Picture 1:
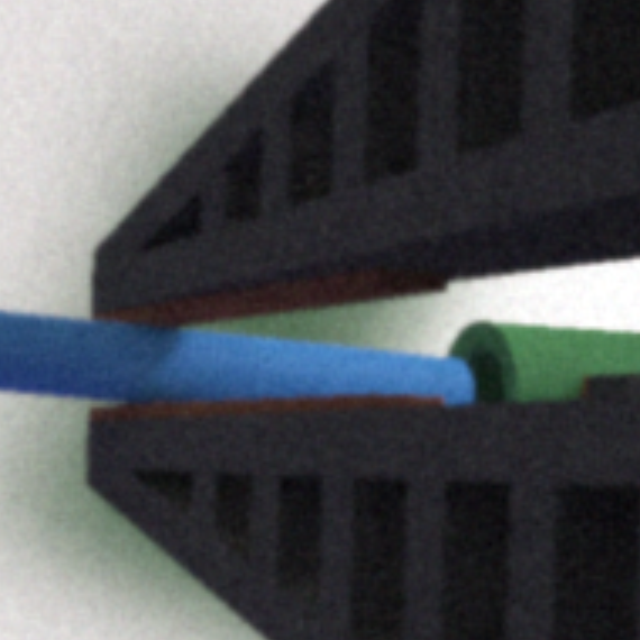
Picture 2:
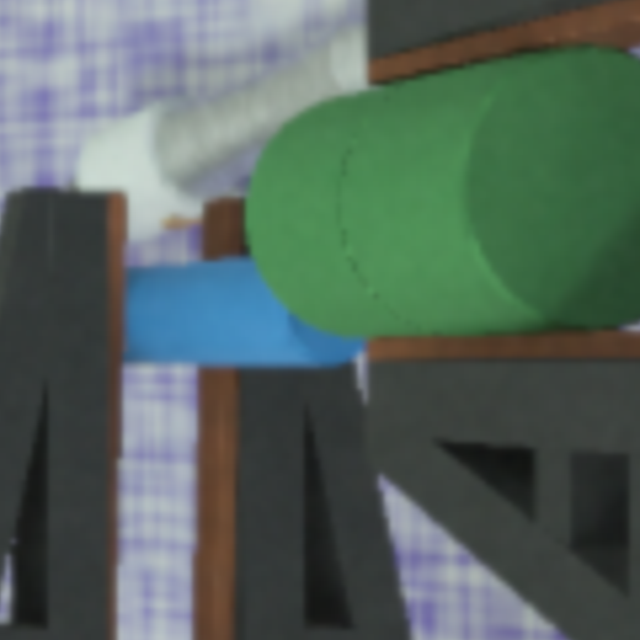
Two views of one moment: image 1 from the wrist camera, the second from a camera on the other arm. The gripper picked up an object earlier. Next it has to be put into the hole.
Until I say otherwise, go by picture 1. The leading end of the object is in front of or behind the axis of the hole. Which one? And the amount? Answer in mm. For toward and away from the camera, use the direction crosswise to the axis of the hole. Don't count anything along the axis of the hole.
in front, 3.9 mm
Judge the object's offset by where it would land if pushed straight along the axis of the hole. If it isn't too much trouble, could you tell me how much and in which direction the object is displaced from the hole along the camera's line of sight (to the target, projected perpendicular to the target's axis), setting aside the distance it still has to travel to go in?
3.9 mm toward the camera
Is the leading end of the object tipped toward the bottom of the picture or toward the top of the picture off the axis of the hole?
down
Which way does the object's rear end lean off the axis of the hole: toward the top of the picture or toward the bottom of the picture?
up
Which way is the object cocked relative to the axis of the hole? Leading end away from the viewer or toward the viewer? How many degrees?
0°
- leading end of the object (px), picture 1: (456, 396)
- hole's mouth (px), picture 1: (476, 396)
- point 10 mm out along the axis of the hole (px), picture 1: (347, 390)
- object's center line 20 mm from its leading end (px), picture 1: (182, 368)
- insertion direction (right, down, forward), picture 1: [0.95, 0.03, 0.32]
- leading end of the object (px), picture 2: (332, 308)
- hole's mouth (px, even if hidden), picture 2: (361, 216)
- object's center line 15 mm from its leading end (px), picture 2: (212, 312)
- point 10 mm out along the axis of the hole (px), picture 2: (284, 226)
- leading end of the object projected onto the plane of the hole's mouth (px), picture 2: (363, 306)
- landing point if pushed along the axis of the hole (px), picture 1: (506, 398)
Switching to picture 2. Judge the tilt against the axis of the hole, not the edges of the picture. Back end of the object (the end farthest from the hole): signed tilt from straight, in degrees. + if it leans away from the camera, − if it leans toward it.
-3°
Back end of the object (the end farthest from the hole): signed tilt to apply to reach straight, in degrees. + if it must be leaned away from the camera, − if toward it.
3°
